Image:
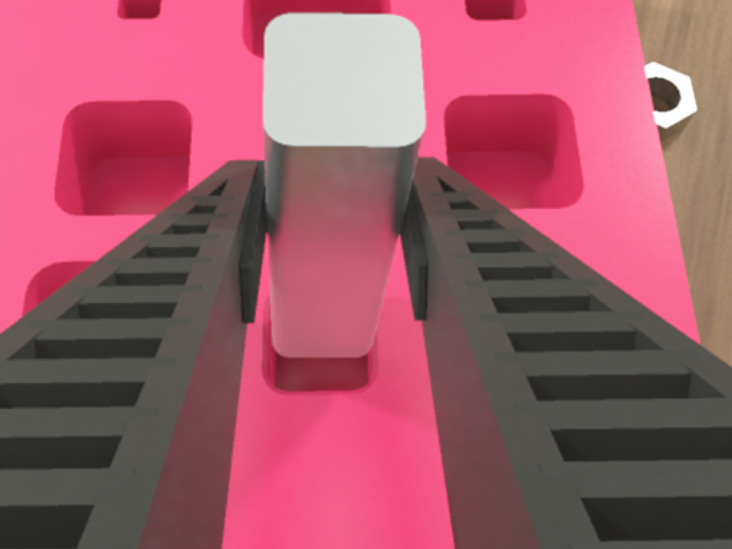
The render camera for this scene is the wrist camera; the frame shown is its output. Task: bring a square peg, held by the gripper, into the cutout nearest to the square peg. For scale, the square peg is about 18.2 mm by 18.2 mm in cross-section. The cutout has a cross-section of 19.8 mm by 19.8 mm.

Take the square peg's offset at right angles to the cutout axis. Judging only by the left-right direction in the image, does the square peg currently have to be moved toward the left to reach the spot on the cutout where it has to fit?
Yes

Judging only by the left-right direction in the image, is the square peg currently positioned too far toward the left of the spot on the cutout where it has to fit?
No

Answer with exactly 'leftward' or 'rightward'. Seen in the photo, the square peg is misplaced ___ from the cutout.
rightward

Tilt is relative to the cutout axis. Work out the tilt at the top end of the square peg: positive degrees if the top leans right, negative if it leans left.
+3°

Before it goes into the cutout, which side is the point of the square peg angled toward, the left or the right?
It's angled toward the left.

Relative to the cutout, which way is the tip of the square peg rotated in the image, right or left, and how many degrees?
Left, 3 degrees

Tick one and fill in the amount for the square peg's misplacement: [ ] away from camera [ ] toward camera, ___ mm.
Away from camera, 2.3 mm

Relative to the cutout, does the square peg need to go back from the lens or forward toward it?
Forward toward the lens, 2.3 mm.
